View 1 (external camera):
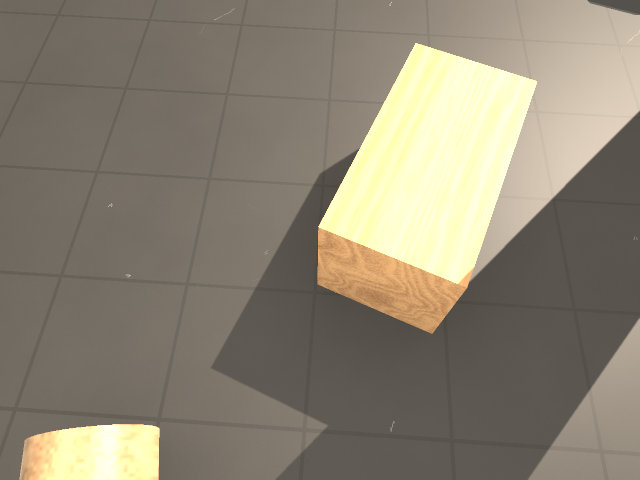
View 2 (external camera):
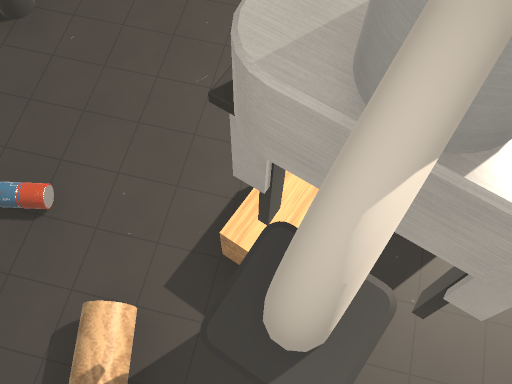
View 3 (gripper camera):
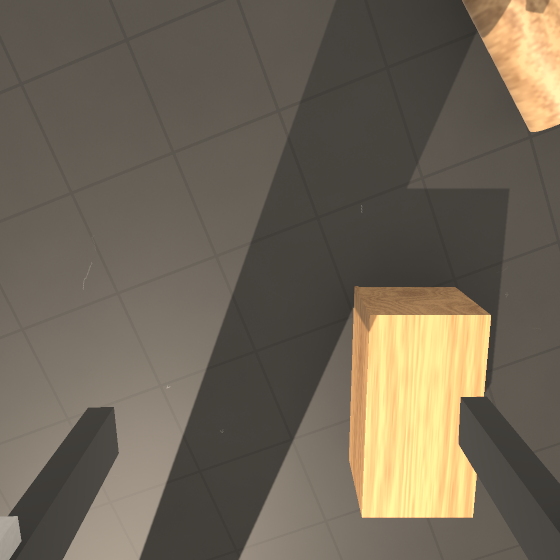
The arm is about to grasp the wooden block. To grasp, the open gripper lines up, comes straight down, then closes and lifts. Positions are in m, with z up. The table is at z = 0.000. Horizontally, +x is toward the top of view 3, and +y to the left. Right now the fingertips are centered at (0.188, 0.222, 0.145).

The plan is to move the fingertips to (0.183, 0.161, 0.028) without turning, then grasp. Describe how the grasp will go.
It's held firmly, and lifts cleanly.

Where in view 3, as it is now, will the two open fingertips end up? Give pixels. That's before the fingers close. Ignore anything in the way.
(330, 309) and (514, 304)

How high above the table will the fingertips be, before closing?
0.028 m

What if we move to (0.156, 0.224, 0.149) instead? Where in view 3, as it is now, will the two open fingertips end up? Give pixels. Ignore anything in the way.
(112, 554) and (443, 545)

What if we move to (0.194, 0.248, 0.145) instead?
(1, 402) and (347, 393)

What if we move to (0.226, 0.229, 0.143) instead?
(79, 270) and (437, 260)

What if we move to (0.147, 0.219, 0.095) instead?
(173, 466) and (411, 459)
